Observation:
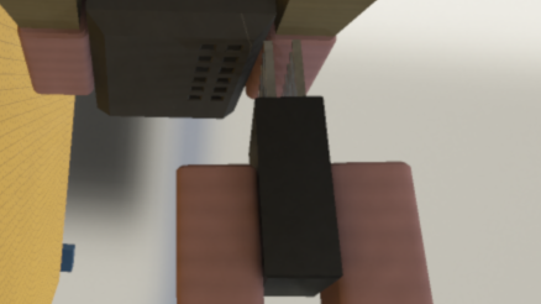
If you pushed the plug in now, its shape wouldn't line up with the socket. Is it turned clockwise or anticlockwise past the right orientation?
It's turned anticlockwise past it.

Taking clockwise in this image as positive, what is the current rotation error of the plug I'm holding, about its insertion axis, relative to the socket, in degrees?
-8°

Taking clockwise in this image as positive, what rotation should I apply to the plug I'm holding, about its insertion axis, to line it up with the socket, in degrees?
+8°

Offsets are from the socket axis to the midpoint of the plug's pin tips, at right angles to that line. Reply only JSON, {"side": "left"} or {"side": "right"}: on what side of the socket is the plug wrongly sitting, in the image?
{"side": "right"}

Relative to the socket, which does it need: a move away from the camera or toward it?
away

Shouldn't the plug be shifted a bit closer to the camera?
No
